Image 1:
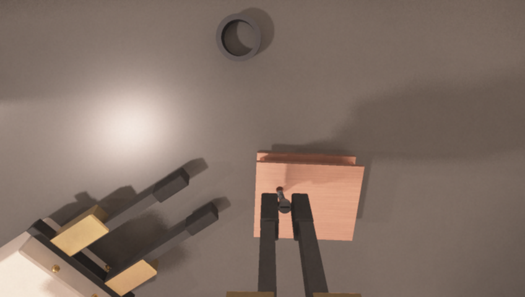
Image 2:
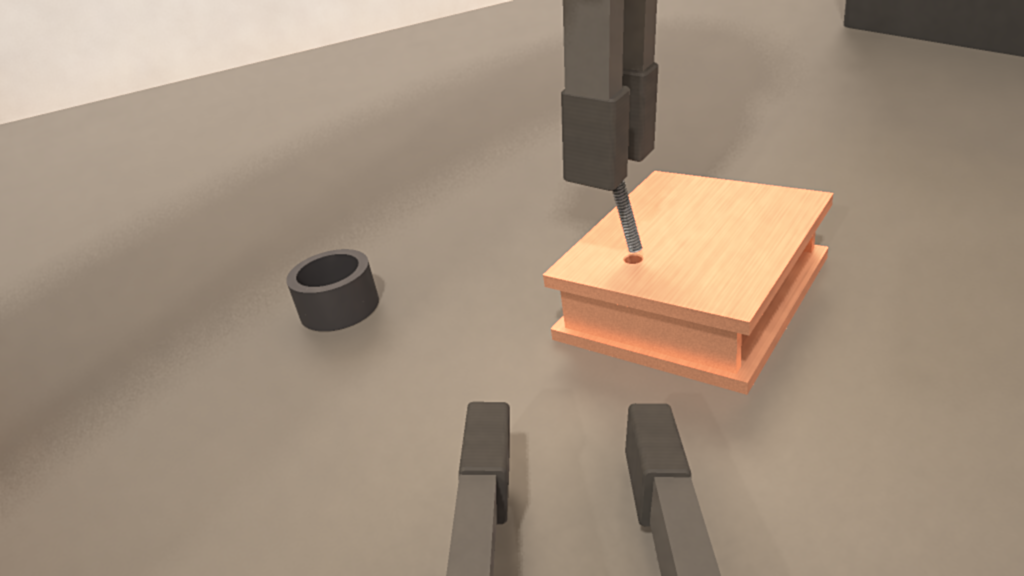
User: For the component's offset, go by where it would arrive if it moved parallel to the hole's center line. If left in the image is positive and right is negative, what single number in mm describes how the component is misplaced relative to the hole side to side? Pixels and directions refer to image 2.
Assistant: -0.8 mm

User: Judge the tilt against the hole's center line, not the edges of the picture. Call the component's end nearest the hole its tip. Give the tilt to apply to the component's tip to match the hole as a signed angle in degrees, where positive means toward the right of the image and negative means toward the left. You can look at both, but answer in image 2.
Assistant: -11°

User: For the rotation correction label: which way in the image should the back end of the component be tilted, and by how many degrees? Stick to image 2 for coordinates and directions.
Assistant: Right, 11°

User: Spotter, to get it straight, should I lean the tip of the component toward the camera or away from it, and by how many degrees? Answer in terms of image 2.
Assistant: Away from the camera, 7°

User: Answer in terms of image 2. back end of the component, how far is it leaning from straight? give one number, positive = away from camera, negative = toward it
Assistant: +7°

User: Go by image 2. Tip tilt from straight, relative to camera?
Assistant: 7° toward the camera.
